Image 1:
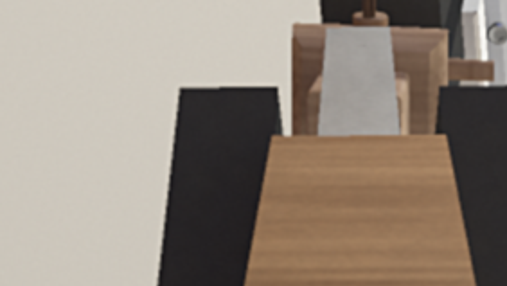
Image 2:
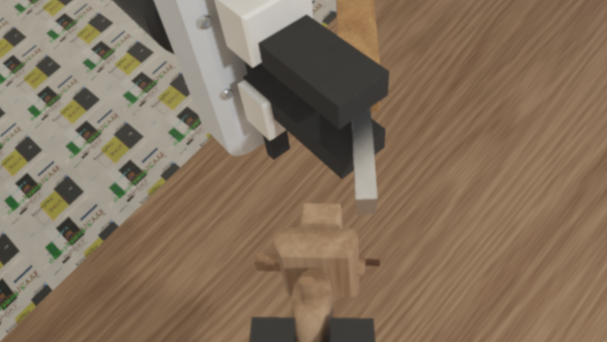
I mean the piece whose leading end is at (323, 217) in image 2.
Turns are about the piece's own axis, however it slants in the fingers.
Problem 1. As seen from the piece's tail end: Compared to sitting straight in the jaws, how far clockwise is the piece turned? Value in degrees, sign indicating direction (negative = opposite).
-5
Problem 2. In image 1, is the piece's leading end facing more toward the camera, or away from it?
Toward
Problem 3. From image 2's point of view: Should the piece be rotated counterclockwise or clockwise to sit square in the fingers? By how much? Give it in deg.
Clockwise, 5°
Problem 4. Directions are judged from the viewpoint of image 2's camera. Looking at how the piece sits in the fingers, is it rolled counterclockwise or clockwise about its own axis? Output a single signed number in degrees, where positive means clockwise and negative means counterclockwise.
-5
